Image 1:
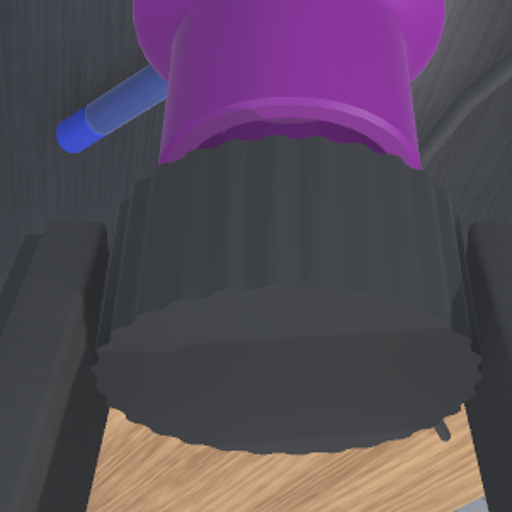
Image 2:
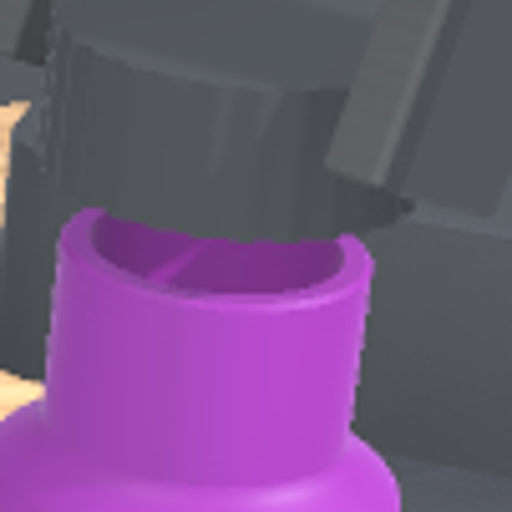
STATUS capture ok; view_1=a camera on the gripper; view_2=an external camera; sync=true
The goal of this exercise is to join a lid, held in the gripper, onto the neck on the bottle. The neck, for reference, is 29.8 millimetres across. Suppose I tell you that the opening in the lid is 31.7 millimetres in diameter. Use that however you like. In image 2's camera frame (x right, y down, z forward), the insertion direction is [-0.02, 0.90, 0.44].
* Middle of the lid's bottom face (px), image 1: (287, 240)
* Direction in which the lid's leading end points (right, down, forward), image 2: [-0.02, 0.90, 0.44]
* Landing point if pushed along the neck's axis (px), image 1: (287, 180)
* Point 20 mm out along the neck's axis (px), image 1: (289, 360)
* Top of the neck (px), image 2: (216, 245)
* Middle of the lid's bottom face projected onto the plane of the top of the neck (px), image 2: (219, 242)
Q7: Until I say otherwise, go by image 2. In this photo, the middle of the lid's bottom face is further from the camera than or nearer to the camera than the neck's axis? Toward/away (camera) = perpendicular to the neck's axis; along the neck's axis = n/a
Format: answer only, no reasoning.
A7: Further
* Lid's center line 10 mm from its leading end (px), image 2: (241, 72)
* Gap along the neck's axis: 7.5 mm
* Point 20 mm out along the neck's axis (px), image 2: (240, 50)
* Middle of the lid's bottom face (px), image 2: (228, 170)
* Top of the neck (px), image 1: (289, 184)
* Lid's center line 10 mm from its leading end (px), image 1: (287, 331)
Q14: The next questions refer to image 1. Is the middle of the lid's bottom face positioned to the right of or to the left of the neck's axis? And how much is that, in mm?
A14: Left, 0.2 mm
